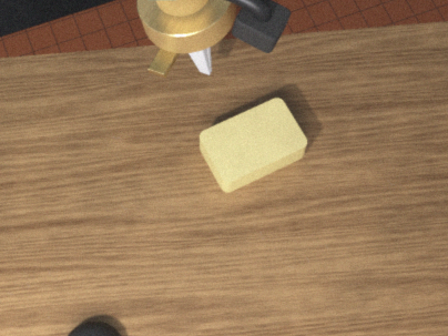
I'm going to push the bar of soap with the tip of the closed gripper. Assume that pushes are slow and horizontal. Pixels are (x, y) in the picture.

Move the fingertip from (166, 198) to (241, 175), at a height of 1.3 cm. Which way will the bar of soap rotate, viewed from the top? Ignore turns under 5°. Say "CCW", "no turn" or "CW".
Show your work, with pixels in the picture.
In the picture, it goes mostly right.
The center of mass is at (252, 144).
The push's line passes below the center of mass.
Pushing right, below the center of mass, turns it counterclockwise.
Answer: CCW
